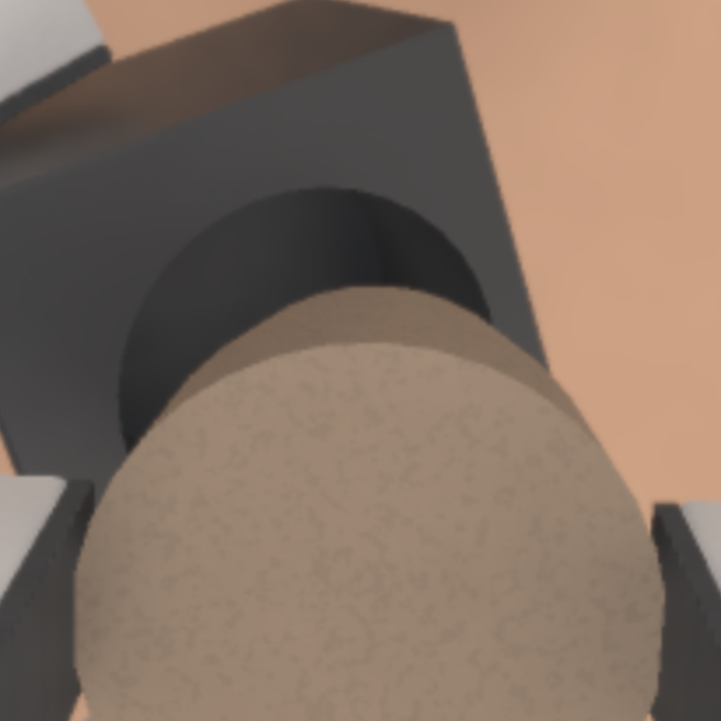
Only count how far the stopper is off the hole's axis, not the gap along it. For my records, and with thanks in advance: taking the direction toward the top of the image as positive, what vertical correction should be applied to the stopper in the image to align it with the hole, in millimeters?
+2.2 mm
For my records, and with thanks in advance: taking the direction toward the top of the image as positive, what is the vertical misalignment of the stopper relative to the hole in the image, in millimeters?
-2.2 mm
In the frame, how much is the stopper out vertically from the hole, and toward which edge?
2.2 mm, toward the bottom edge
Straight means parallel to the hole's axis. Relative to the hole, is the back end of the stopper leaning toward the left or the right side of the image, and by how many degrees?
Toward the left side, 20.8 degrees
